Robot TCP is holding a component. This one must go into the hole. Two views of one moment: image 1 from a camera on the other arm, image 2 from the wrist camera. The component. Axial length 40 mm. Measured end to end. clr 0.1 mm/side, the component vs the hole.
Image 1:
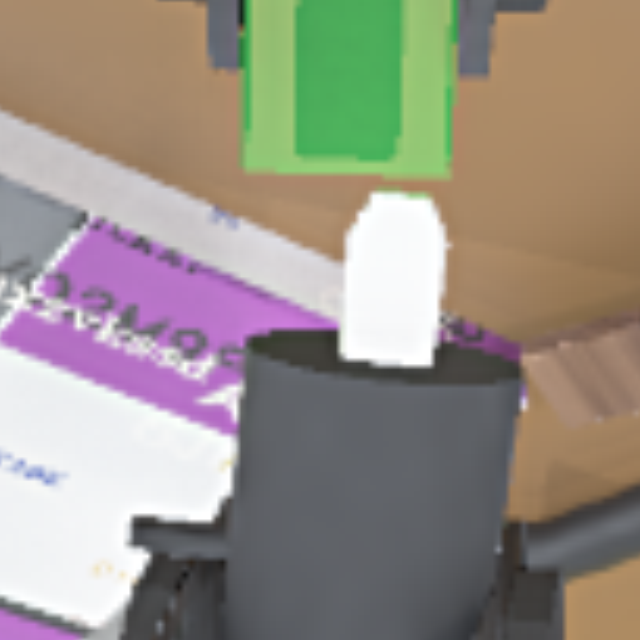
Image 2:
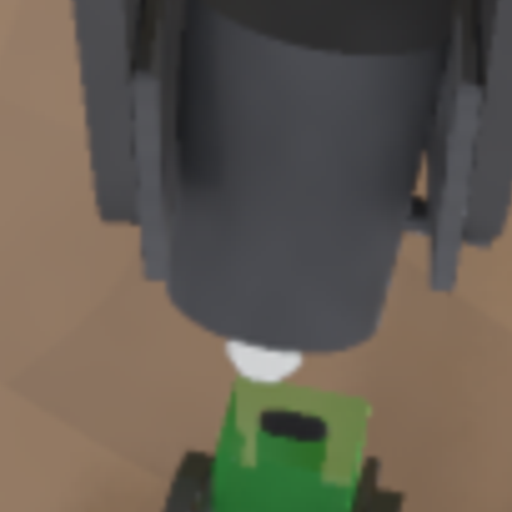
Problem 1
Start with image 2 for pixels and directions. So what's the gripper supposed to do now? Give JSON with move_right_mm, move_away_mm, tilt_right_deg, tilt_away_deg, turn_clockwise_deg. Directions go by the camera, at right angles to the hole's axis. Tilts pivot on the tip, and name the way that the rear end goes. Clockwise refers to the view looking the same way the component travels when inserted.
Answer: {"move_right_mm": 2.9, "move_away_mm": -2.6, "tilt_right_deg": -3, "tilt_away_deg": 5, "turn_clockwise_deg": 2}
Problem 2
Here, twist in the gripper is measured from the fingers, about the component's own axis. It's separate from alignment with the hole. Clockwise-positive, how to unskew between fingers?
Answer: -8°
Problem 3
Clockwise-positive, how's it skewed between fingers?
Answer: +8°
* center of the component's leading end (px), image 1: [403, 194]
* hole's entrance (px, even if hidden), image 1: [346, 152]
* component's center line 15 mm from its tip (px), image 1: [375, 442]
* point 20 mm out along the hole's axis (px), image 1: [336, 481]
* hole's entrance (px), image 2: [293, 425]
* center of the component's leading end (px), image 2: [260, 372]
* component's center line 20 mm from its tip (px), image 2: [287, 210]
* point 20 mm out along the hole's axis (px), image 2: [309, 253]
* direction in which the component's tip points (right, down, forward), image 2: [-0.10, 0.45, 0.89]
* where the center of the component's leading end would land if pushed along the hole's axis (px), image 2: [259, 395]
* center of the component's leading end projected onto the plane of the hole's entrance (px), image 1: [405, 142]
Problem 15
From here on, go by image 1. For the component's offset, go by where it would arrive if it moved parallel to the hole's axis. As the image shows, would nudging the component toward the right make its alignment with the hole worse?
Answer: Yes
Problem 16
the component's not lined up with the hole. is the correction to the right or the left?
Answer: to the left
